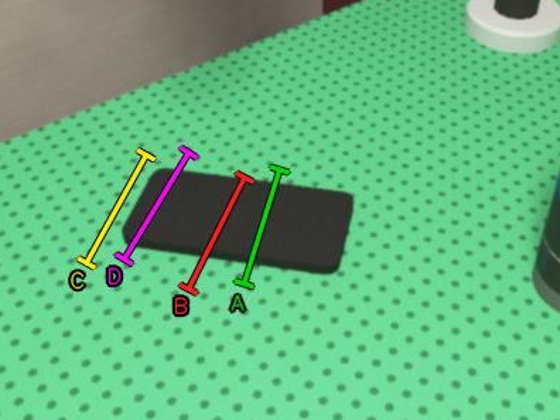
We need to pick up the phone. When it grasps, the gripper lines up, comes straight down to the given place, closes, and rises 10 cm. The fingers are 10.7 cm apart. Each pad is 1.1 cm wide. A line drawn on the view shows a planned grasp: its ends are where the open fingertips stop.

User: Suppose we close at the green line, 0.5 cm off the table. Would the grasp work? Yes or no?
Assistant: Yes
